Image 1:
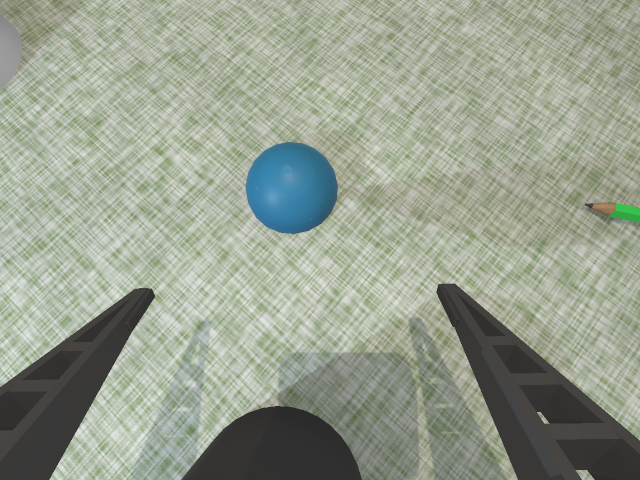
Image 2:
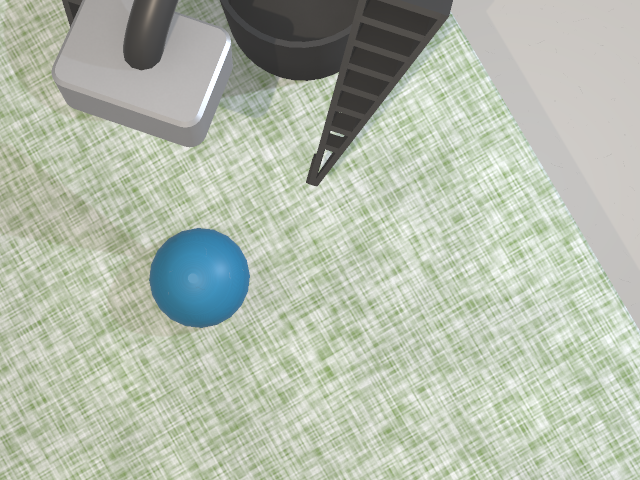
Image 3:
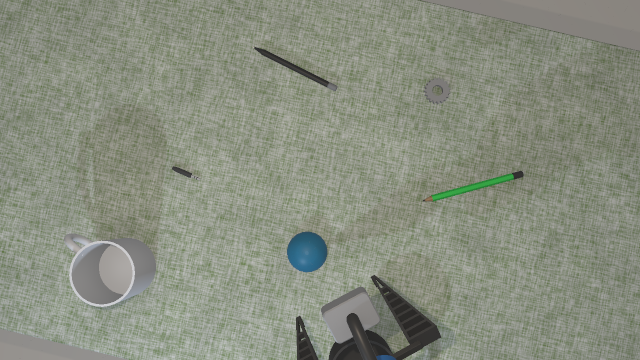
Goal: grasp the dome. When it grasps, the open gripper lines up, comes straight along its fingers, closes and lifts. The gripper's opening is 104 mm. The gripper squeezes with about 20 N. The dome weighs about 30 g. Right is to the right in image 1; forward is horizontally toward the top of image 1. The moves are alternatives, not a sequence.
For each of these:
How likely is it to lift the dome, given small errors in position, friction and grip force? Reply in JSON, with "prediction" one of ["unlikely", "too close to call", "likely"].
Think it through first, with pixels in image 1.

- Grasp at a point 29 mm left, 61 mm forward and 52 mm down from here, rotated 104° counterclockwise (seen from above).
Open fingertips: [236, 111] and [275, 274]
Their height above the table: 16 mm
Way in: clear.
The fingers overlap it by 20 mm from their tips.
They meet a corner or a slope.
That's too steep for friction to hold.
Answer: {"prediction": "unlikely"}

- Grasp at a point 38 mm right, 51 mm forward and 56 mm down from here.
Open fingertips: [281, 208] and [459, 205]
Their height above the table: 12 mm
Way in: a finger hits the dome at [278, 211].
Answer: {"prediction": "unlikely"}
